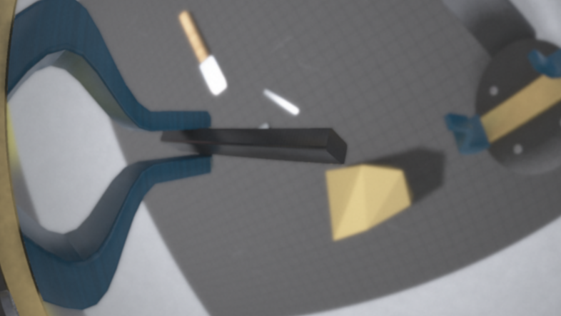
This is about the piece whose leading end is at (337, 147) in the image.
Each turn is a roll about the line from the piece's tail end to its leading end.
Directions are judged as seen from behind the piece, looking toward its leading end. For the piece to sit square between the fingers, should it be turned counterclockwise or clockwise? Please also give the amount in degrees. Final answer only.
27° clockwise
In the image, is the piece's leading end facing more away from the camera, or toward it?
toward
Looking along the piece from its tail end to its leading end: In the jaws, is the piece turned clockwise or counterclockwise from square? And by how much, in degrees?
27° counterclockwise
